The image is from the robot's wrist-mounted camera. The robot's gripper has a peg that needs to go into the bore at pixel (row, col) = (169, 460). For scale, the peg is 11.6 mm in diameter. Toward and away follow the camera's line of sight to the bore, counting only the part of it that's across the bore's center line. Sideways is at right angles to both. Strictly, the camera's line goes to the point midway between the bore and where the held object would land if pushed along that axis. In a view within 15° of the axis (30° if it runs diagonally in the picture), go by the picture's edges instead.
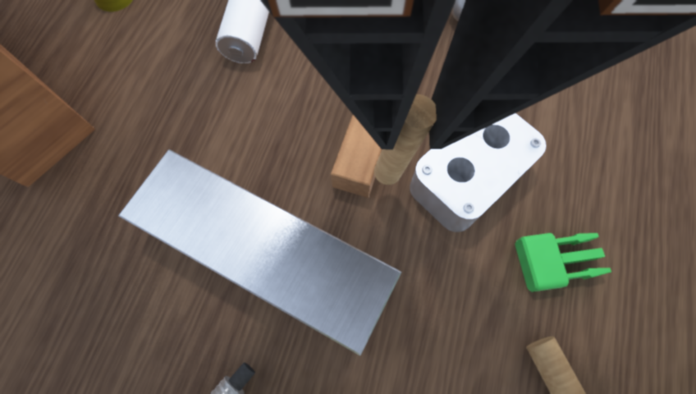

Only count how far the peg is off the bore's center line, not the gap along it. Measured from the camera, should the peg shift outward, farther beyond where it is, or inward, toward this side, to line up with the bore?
Outward
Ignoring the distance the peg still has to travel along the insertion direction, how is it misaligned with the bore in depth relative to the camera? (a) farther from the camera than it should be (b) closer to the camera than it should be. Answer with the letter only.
b
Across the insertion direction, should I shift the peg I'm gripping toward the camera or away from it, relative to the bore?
I should shift it away from the camera.
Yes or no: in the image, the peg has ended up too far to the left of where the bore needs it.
Yes
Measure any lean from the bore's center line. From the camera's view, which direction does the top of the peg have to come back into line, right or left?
Left
